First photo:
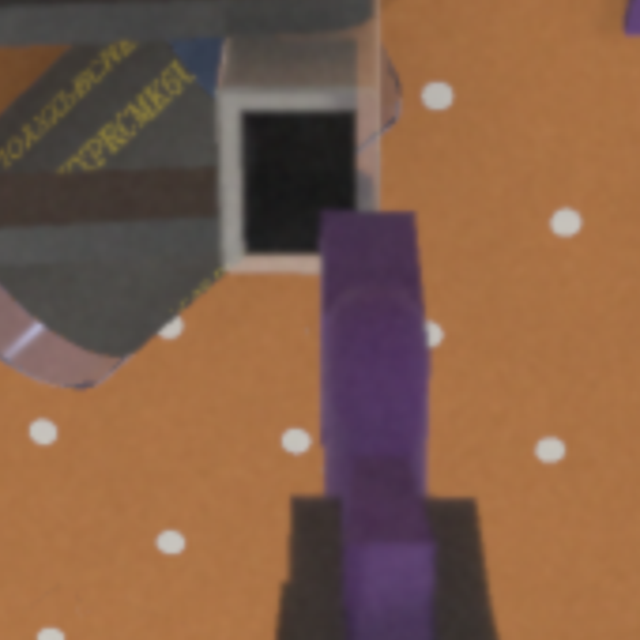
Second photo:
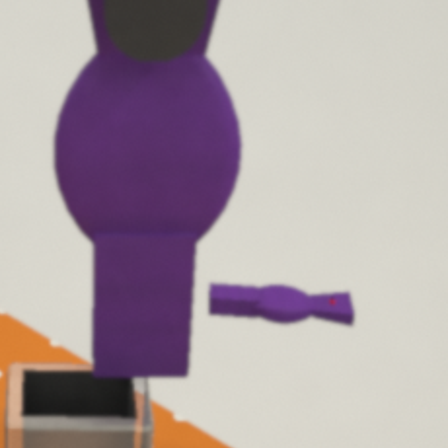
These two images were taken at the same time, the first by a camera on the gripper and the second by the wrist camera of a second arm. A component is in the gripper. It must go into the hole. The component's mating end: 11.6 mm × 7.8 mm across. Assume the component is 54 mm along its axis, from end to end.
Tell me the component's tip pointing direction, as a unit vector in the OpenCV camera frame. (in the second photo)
[0.01, 0.89, 0.46]

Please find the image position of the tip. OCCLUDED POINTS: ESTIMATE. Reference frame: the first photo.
(366, 270)

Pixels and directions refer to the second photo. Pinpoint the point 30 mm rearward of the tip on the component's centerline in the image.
(147, 131)

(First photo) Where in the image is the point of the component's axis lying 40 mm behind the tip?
(380, 534)

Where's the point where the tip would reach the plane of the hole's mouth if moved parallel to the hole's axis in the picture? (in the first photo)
(367, 265)

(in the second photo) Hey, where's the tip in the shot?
(138, 361)

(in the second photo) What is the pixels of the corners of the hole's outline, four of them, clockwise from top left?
(23, 370), (131, 372), (136, 417), (22, 415)

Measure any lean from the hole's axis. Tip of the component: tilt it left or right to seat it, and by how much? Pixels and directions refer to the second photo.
Left by 1.5°

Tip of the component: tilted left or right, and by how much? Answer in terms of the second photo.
Right by 1.5°

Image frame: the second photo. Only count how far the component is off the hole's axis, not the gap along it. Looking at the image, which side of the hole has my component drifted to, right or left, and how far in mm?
Right, 7.1 mm

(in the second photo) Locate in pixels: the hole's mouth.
(78, 393)

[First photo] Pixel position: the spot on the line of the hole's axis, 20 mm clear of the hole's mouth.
(290, 300)

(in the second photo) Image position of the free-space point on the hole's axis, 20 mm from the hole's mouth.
(84, 244)

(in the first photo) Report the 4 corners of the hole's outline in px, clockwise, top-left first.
(240, 111), (355, 111), (356, 254), (244, 254)

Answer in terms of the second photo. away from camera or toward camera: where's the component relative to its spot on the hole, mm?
away from camera, 6.2 mm

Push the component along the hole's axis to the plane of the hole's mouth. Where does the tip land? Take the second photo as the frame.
(138, 368)

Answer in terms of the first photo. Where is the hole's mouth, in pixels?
(299, 184)

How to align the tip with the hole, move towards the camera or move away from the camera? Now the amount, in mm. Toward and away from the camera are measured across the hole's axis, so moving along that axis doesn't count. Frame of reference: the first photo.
Towards, 7.3 mm
